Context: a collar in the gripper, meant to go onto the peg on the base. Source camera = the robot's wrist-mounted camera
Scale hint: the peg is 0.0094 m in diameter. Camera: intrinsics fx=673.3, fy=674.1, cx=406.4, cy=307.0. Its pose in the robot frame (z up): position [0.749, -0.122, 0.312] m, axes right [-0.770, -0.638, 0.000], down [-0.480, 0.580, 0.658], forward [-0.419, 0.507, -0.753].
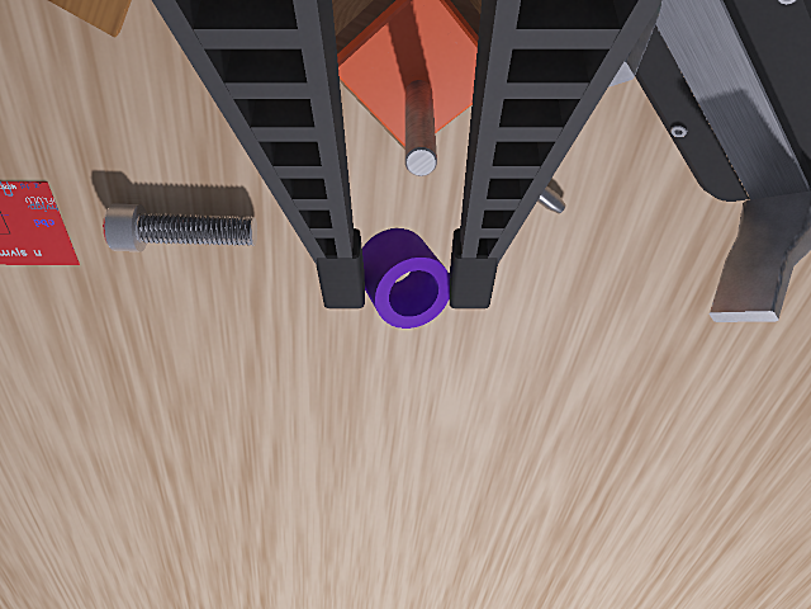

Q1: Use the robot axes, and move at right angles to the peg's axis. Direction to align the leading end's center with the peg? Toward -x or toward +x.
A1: -x
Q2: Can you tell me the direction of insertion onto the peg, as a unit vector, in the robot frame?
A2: [0.00, 0.00, -1.00]
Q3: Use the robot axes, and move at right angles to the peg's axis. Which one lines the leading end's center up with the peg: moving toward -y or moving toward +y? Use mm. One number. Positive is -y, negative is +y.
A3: 6.0
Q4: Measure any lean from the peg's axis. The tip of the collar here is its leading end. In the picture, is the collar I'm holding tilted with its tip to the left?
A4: Yes
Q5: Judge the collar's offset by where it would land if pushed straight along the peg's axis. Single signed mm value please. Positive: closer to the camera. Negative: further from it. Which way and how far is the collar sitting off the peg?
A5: -1.4
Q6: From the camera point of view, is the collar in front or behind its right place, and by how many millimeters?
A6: Behind, 1.4 mm
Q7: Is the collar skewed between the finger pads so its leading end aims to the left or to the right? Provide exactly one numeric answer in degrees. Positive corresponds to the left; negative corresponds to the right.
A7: 19
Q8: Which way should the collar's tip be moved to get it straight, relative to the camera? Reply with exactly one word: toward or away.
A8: toward
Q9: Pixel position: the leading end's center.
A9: (392, 261)
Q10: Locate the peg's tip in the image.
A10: (421, 162)
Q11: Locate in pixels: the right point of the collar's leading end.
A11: (427, 256)
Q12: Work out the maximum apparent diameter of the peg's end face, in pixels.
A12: 28
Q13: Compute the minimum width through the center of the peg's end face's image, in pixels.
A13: 25
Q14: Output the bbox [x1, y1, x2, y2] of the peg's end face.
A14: [406, 150, 435, 175]
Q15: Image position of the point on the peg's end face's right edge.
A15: (435, 162)
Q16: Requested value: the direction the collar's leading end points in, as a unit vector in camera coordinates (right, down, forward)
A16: [-0.32, -0.50, 0.80]
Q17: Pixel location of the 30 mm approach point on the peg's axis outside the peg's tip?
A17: (423, 221)
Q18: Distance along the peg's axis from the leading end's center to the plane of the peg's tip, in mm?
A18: 45.1 mm
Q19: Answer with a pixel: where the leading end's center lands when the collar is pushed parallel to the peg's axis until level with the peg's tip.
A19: (394, 167)
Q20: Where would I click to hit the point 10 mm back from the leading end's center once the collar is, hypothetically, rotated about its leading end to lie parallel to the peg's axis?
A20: (391, 288)
